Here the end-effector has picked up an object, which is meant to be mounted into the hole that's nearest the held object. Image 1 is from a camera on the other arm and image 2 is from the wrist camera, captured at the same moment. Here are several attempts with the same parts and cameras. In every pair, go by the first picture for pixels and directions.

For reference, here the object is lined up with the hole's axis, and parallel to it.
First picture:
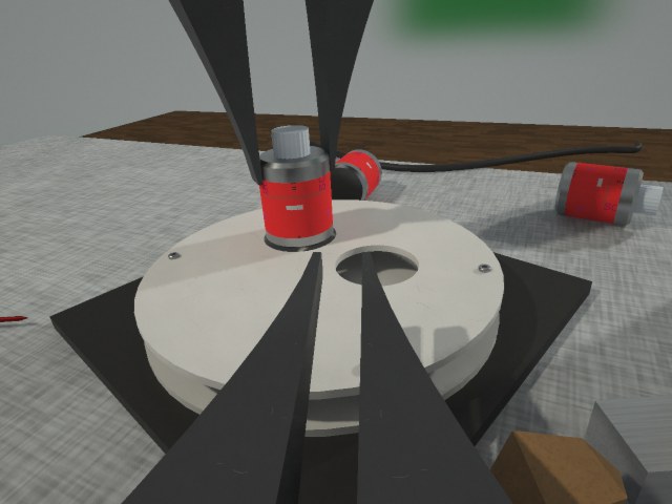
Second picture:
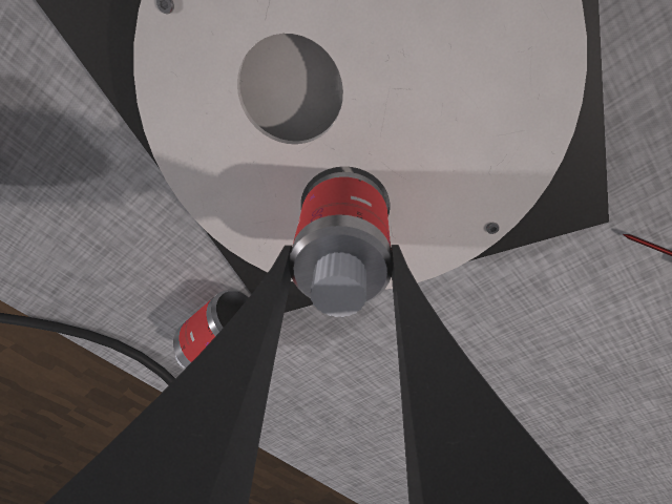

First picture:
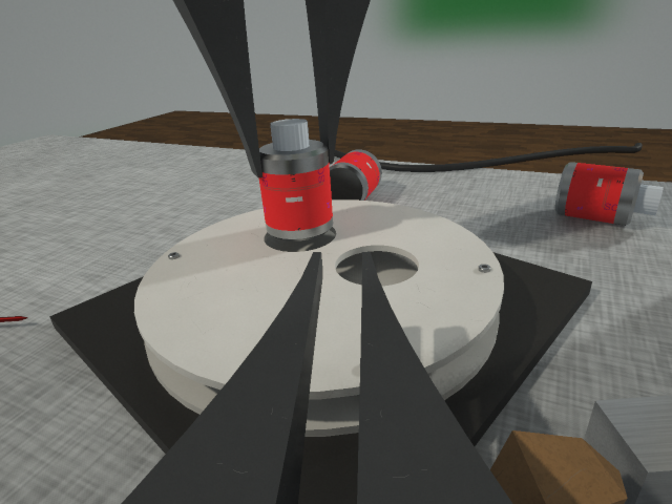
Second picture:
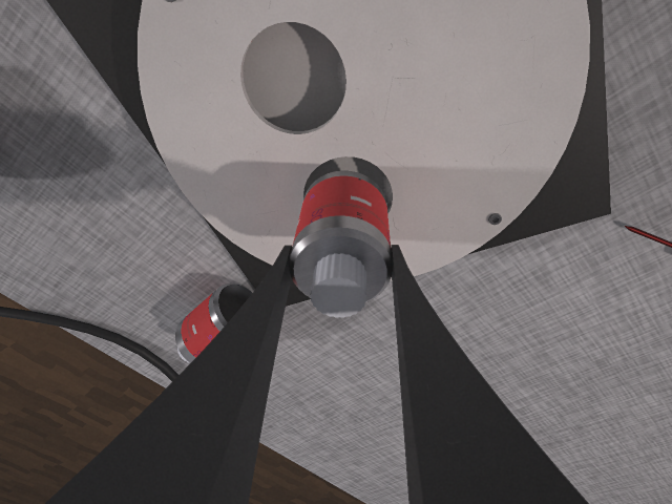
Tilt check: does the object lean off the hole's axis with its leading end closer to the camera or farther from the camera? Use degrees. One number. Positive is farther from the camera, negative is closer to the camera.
-1

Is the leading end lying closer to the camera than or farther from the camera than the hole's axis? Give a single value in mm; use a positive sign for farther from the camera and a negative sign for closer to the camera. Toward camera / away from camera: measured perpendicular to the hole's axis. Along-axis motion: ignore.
2.5

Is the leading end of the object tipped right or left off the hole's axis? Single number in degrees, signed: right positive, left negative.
0
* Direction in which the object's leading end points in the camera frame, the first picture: [0.06, 0.89, 0.44]

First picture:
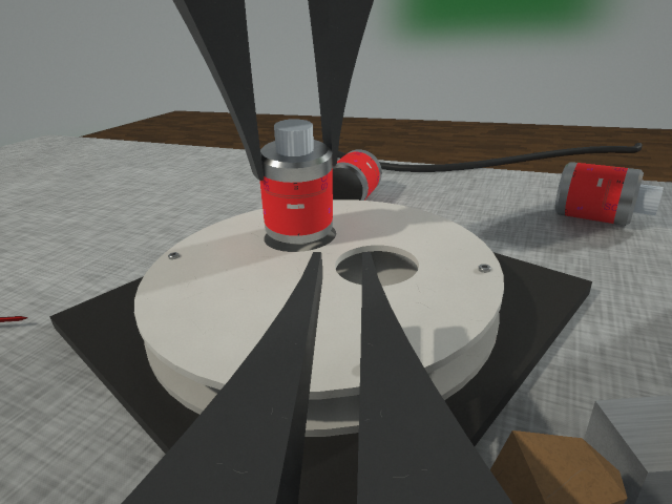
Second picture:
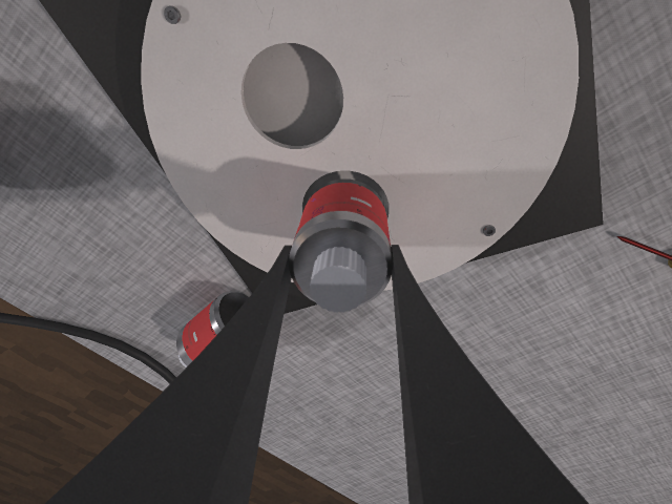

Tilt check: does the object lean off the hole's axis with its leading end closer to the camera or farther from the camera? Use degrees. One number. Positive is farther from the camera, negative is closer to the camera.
7

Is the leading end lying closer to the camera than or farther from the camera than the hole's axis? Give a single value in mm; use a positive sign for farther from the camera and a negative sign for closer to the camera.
0.8

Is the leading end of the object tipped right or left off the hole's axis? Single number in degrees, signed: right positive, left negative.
-2
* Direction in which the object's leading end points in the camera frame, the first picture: [0.00, 0.83, 0.56]
